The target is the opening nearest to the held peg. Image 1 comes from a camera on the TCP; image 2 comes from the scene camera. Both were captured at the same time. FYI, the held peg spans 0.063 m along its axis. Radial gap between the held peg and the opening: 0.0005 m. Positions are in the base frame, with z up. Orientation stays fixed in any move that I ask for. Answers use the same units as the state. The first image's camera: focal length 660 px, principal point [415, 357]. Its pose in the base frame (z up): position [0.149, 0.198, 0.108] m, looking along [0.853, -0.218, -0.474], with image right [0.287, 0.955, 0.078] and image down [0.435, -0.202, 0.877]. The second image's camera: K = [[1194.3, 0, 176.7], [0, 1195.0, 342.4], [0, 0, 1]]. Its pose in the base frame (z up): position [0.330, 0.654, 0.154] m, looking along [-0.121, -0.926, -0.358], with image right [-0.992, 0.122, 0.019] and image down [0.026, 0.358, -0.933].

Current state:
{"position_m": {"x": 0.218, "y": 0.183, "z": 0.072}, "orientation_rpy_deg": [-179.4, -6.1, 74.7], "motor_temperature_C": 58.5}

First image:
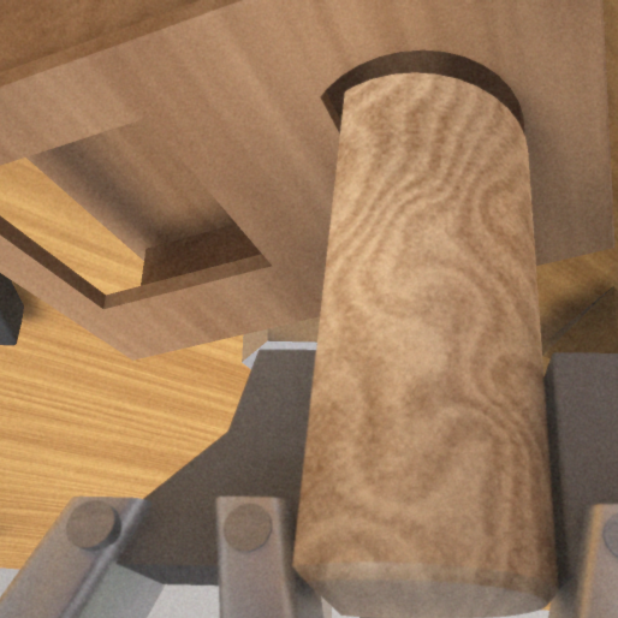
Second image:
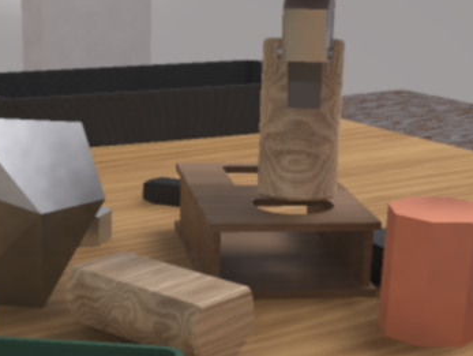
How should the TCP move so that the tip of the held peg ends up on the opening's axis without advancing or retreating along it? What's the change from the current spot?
{"x": 0.001, "y": 0.000, "z": 0.000}
